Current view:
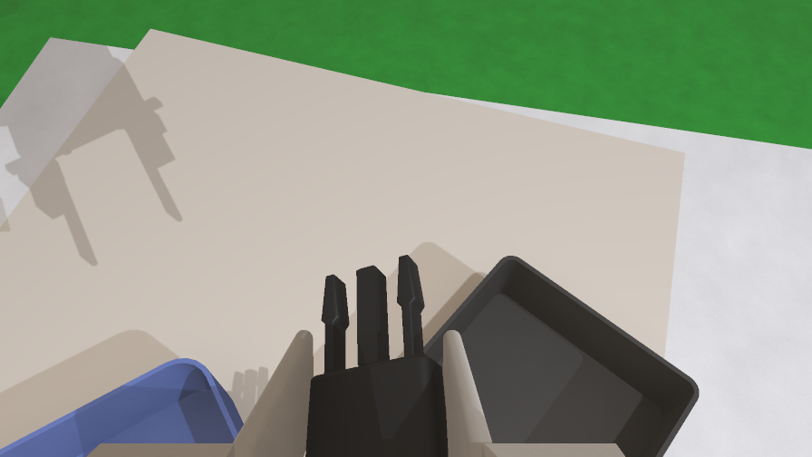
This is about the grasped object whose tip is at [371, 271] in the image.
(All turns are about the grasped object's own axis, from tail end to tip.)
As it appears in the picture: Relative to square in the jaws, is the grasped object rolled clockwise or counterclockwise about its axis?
Counterclockwise

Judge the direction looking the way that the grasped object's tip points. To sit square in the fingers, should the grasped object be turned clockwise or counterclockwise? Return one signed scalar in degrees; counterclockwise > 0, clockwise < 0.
-23.5
